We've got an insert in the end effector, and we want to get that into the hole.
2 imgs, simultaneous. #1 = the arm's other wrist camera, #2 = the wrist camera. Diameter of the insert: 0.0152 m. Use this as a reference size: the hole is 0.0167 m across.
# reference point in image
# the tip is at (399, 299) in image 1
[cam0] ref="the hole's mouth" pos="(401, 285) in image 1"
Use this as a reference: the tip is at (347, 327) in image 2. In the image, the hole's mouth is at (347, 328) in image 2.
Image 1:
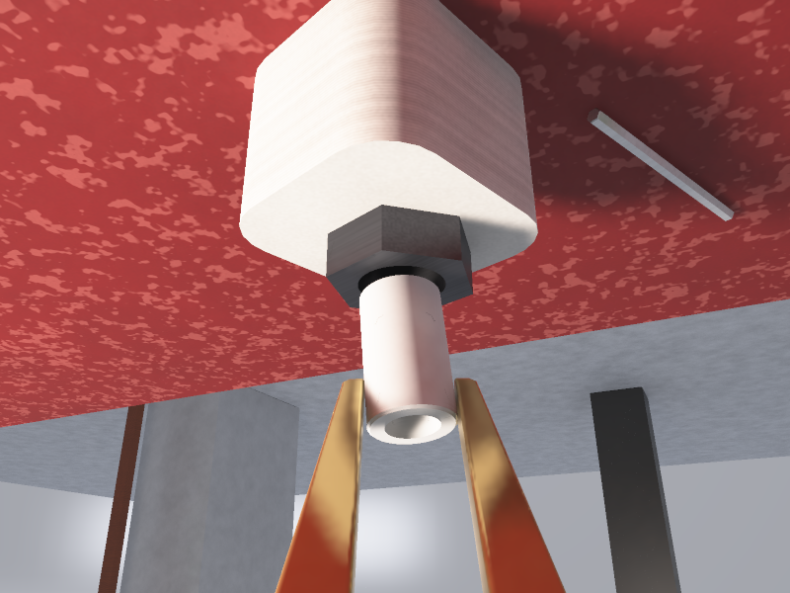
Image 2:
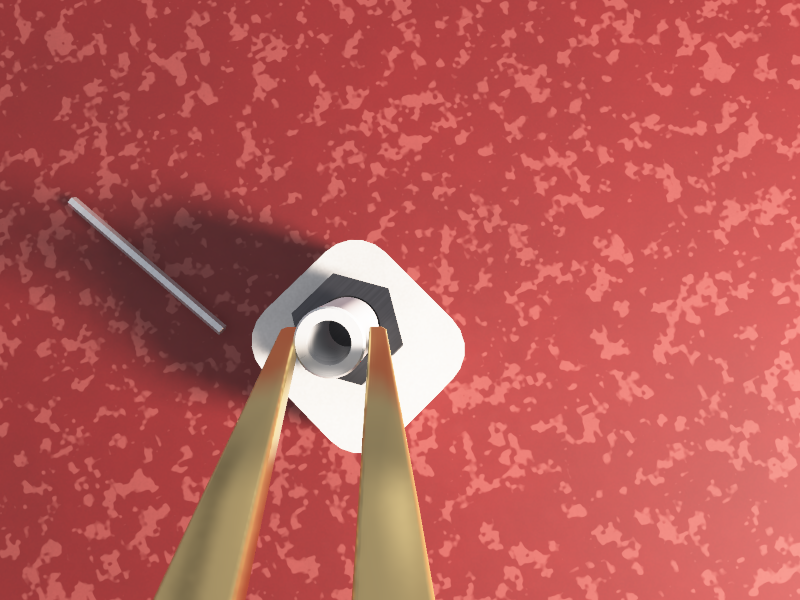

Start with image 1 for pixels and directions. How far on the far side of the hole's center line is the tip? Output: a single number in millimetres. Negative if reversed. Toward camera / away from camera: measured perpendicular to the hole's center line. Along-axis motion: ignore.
0.0
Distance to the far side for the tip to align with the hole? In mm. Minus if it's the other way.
0.0
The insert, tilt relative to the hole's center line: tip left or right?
Left
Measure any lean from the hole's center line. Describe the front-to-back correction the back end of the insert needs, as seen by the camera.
Leaning away from the camera
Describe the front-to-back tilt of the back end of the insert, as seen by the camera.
Leaning toward the camera
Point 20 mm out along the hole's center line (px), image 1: (403, 388)
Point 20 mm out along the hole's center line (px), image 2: (339, 323)
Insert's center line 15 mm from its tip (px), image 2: (337, 336)
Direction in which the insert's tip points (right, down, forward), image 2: [0.07, -0.08, 0.99]
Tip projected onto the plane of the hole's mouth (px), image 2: (348, 328)
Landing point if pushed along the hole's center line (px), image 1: (399, 285)
